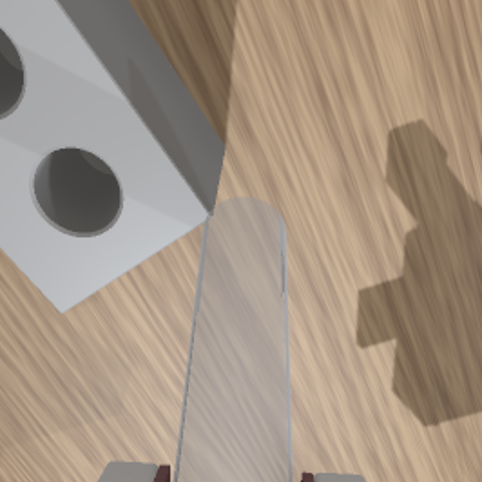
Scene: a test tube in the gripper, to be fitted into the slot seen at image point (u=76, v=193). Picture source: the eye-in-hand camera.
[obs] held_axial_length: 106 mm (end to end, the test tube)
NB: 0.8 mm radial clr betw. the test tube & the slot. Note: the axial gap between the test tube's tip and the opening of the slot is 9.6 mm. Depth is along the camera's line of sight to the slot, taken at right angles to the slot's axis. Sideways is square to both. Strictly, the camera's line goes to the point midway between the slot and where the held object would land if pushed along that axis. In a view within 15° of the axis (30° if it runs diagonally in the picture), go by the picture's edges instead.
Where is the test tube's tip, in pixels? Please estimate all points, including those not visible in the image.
(244, 231)
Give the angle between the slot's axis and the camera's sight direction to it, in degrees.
25°
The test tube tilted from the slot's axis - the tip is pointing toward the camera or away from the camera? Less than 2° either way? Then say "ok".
Toward
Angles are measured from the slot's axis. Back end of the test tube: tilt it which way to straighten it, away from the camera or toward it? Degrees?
Toward the camera, 10°
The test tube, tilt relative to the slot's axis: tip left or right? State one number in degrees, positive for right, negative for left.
-4
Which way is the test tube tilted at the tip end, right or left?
Left
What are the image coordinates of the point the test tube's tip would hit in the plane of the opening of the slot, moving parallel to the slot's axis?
(245, 216)
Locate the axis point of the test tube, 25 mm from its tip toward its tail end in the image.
(241, 295)
